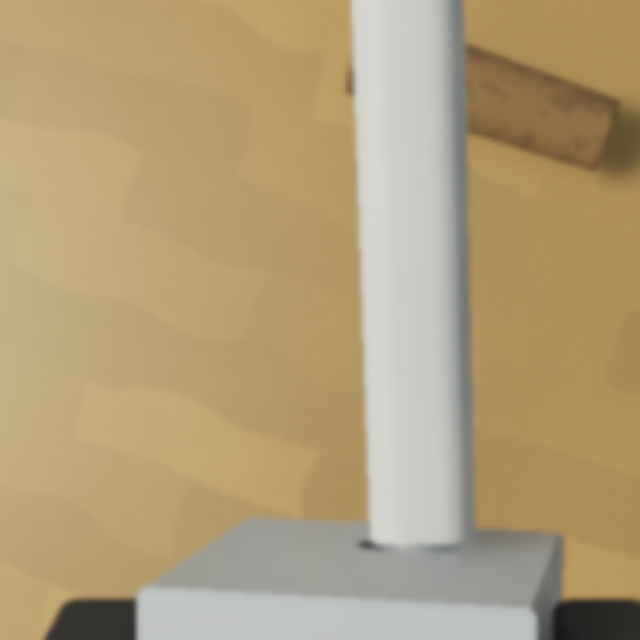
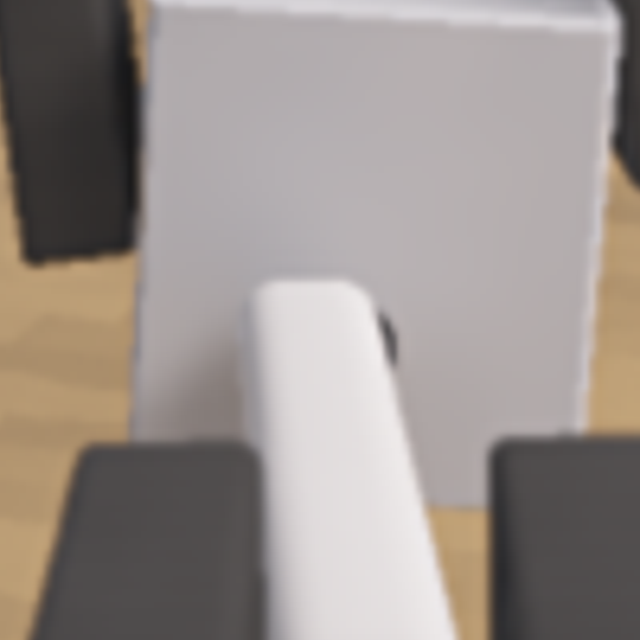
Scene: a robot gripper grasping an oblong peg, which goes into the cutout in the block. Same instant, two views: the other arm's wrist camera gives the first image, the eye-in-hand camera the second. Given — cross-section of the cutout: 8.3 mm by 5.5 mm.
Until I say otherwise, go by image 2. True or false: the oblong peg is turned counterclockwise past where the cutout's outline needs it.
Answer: True

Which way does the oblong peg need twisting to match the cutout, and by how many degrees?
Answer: Clockwise, 5°

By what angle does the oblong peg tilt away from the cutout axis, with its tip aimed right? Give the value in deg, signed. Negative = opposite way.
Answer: -3

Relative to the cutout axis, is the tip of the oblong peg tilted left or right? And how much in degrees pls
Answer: Left, 3 deg

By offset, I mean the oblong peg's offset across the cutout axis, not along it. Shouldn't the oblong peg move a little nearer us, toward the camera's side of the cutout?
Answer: No

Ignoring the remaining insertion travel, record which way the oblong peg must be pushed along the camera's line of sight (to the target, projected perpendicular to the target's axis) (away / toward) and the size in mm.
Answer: Away, 2 mm

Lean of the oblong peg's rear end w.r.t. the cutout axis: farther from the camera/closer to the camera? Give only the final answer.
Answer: Closer

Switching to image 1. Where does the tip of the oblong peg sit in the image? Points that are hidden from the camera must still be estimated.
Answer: (423, 536)

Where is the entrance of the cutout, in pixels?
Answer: (408, 546)

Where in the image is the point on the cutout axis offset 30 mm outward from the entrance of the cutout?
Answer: (417, 145)

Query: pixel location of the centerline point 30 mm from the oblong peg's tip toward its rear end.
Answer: (411, 129)

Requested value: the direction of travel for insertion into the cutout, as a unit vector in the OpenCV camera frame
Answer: [-0.02, 0.98, 0.19]

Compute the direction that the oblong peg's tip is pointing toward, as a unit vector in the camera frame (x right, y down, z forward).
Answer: [0.04, 0.98, 0.22]

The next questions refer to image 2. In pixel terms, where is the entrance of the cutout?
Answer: (327, 346)

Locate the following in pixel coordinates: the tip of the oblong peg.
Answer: (305, 324)

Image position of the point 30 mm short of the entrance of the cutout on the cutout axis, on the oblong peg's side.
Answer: (323, 504)

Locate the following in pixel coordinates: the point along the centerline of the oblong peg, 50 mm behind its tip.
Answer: (346, 582)

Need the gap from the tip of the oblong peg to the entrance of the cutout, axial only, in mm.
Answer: 1 mm

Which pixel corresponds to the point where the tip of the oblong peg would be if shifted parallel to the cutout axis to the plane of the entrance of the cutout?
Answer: (306, 320)

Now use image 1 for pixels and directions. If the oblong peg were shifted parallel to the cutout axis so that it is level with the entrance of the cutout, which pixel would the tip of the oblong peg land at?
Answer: (423, 550)

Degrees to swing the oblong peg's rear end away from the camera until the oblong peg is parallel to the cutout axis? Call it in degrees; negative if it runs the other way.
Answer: 2
